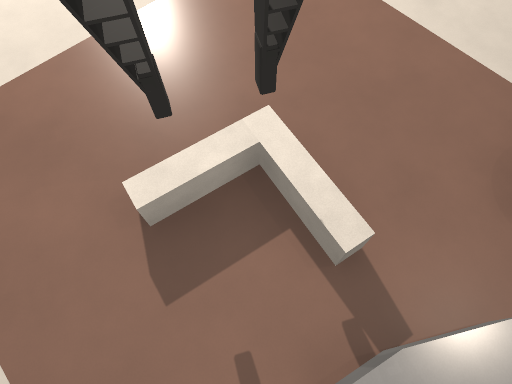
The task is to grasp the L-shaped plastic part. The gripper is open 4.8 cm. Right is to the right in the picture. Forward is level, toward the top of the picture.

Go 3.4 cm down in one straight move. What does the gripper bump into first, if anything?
Nothing
